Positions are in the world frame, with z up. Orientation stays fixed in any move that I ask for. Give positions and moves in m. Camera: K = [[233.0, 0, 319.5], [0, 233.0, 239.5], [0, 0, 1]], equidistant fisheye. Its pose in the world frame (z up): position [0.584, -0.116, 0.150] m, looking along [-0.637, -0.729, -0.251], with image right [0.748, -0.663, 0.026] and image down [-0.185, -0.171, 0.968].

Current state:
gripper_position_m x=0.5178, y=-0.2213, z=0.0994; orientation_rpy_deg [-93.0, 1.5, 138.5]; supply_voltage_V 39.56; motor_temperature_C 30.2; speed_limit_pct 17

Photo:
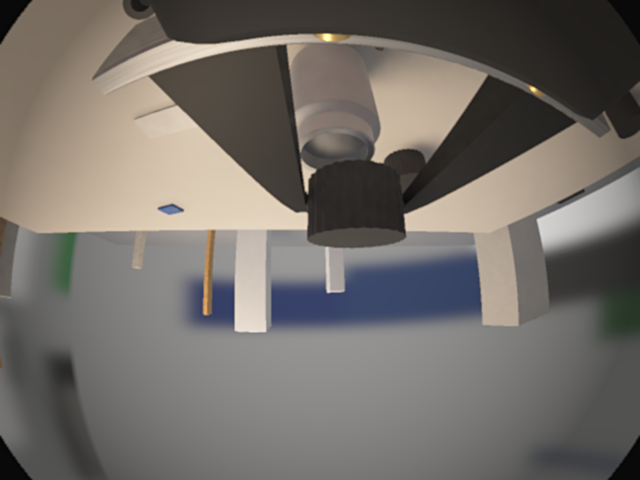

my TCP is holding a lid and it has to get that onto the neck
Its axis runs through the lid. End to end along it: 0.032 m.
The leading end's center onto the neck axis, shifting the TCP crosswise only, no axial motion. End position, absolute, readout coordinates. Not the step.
x=0.5162, y=-0.2070, z=0.0994

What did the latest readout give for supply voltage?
39.56 V
